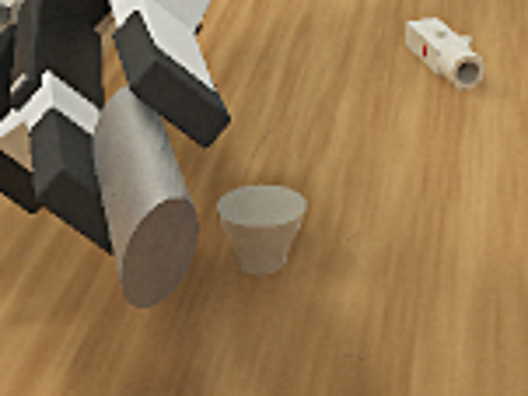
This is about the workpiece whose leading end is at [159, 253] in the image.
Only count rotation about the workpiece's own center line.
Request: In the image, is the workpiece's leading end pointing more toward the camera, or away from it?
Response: Toward
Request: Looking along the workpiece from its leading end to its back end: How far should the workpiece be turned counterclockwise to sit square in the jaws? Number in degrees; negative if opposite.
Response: -19
